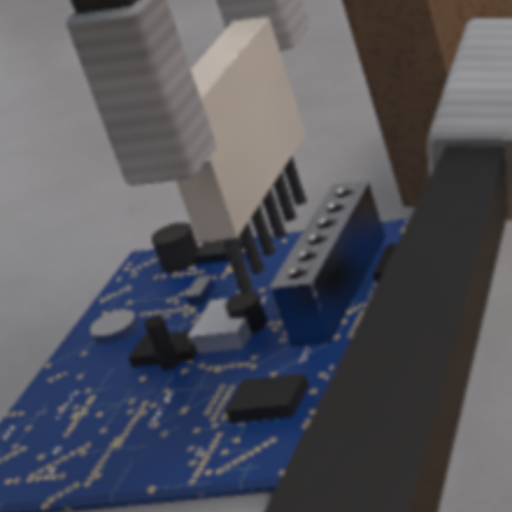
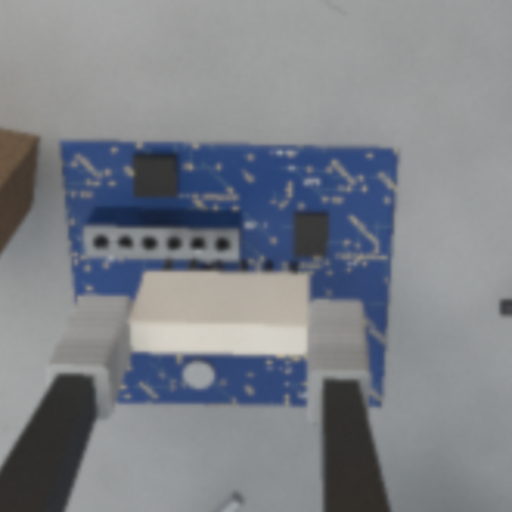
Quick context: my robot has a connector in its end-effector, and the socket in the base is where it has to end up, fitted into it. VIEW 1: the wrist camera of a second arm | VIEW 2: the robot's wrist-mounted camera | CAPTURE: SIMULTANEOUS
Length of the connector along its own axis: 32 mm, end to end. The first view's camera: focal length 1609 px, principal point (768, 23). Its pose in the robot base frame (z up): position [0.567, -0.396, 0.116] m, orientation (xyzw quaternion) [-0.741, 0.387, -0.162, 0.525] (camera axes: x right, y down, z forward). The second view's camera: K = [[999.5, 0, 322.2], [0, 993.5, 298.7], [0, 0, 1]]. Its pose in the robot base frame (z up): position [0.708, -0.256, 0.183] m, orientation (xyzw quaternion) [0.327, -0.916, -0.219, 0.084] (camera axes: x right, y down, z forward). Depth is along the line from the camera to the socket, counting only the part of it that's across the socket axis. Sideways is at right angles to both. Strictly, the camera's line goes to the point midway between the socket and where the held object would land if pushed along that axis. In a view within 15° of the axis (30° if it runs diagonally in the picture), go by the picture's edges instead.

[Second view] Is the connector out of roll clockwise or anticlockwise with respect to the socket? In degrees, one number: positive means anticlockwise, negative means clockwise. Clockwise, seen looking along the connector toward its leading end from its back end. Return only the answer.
0.0
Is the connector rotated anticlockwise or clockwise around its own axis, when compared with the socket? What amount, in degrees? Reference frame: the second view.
0.0°
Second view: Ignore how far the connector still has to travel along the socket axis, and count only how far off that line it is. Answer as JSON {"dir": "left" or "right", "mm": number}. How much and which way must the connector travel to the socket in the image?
{"dir": "left", "mm": 15}
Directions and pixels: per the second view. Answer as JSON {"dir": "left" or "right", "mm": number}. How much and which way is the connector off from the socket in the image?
{"dir": "right", "mm": 15}
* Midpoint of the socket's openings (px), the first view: (322, 231)
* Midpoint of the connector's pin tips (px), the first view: (274, 244)
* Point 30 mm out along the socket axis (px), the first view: (270, 70)
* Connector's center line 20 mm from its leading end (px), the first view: (237, 132)
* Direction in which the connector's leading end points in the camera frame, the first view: [0.17, 0.90, 0.40]
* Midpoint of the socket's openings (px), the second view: (161, 243)
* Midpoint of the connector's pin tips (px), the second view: (231, 263)
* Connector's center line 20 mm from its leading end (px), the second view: (224, 308)
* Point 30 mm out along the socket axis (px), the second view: (140, 309)
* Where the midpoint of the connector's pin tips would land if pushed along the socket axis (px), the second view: (233, 249)
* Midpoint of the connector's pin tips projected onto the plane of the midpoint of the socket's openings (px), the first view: (287, 281)
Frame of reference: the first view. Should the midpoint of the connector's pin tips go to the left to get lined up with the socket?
No
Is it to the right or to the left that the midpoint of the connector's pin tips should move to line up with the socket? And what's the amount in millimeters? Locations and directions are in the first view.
8 mm right
